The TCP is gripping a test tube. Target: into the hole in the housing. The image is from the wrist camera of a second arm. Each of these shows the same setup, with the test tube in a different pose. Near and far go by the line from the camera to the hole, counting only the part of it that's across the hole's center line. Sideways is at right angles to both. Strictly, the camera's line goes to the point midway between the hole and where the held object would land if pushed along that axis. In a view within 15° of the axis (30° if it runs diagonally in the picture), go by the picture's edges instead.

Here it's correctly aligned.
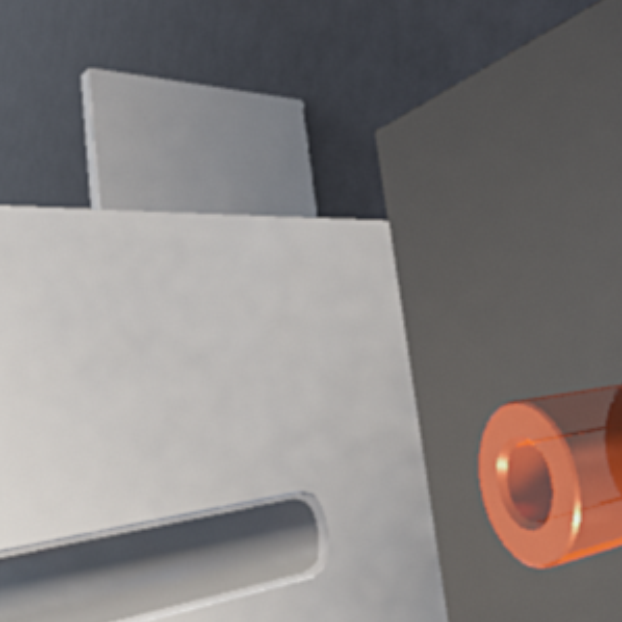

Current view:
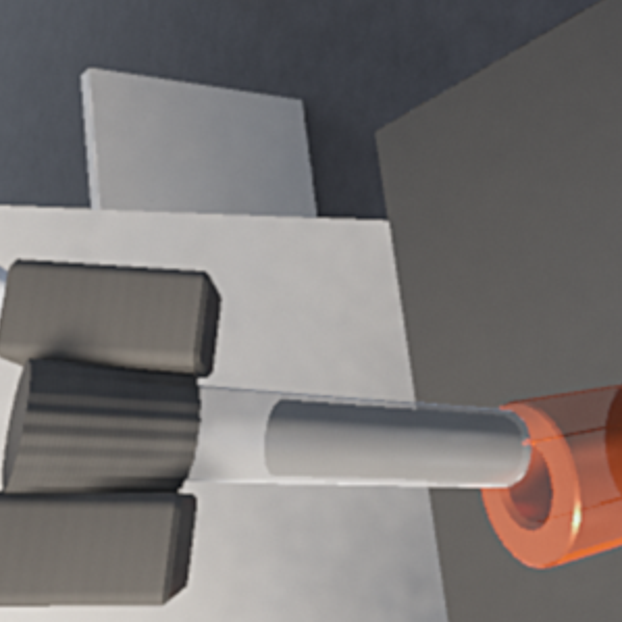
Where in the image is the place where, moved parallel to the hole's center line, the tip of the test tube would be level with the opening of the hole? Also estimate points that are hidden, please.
(543, 441)

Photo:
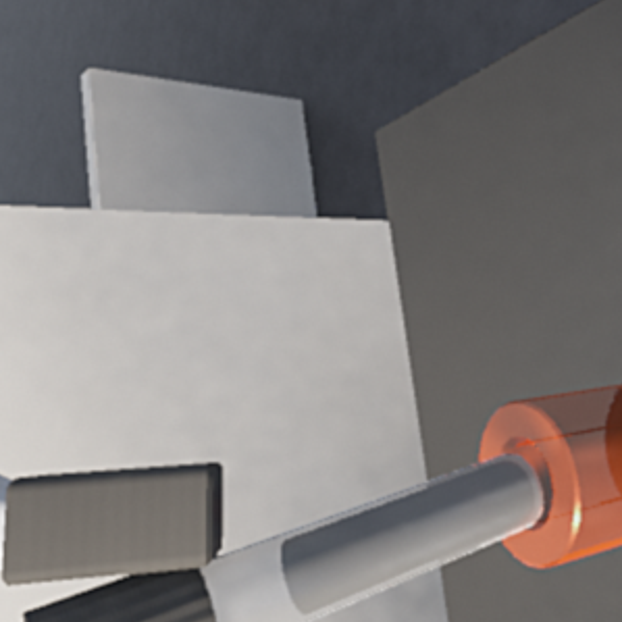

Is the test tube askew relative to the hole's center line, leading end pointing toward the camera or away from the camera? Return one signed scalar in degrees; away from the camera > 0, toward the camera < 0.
-3

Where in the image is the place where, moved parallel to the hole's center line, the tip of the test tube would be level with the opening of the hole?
(543, 482)

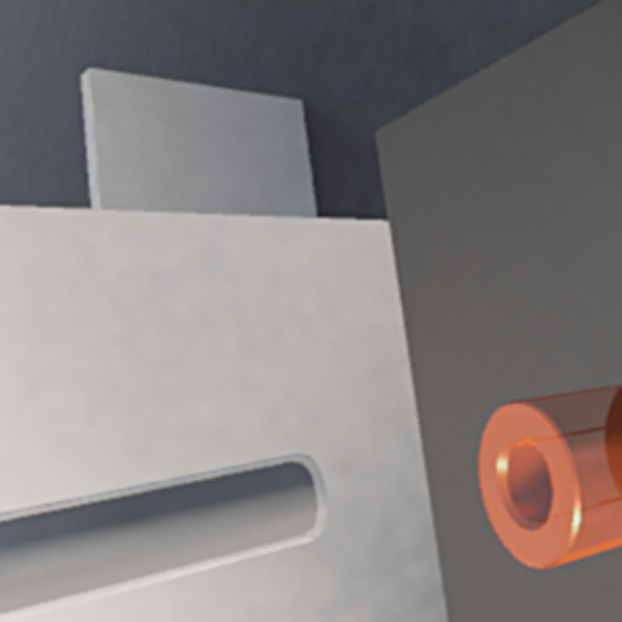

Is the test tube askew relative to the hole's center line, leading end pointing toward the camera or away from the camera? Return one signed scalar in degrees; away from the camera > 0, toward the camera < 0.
-1

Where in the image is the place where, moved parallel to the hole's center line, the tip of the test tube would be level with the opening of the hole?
(530, 450)

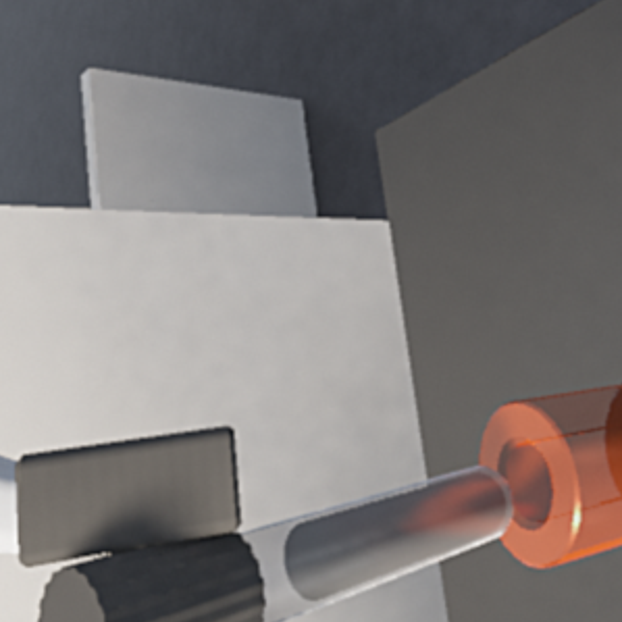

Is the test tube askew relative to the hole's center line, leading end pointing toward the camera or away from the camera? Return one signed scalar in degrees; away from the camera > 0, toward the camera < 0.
17

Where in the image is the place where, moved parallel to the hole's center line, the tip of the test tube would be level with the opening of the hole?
(512, 494)

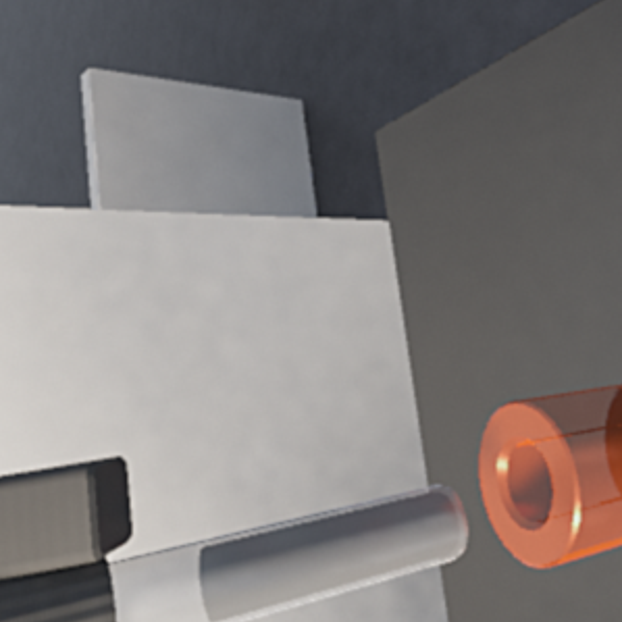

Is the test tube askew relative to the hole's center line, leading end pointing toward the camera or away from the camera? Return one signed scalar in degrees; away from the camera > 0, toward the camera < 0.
-4

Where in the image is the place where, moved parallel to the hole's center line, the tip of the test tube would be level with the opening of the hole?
(512, 505)
